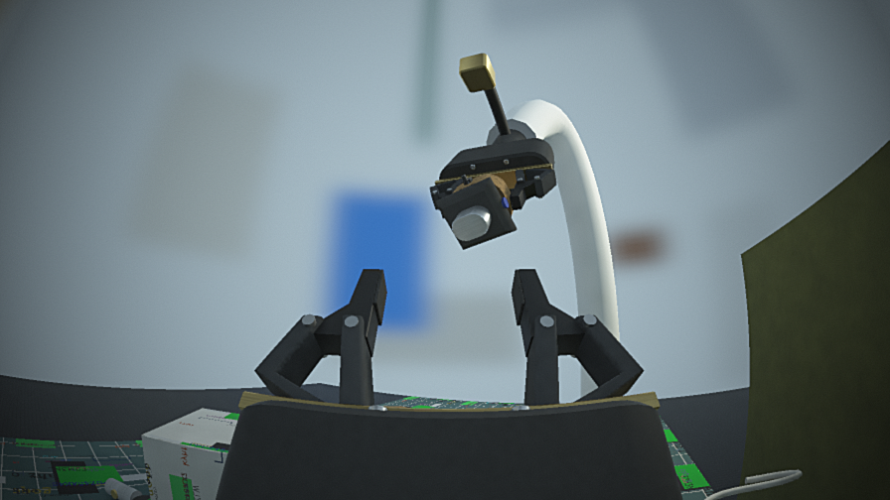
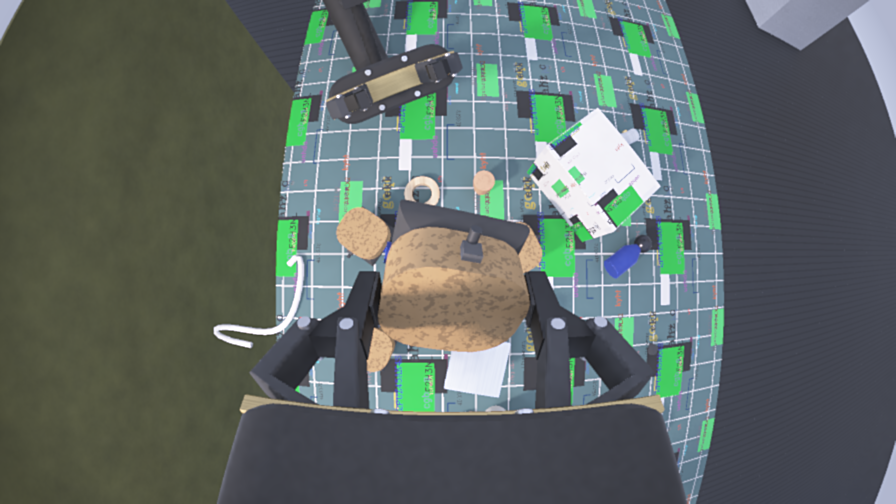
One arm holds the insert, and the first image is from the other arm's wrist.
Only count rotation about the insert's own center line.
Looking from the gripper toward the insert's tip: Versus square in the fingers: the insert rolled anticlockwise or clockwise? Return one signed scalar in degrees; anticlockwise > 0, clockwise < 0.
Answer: -15

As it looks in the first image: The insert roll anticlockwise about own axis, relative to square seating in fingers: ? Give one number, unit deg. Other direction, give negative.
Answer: 15

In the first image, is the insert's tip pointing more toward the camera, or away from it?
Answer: Toward

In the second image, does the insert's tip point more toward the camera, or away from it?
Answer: Away

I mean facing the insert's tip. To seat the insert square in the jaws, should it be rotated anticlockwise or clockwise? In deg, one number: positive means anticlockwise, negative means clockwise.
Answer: -15

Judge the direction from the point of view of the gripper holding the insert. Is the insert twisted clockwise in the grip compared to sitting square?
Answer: Yes
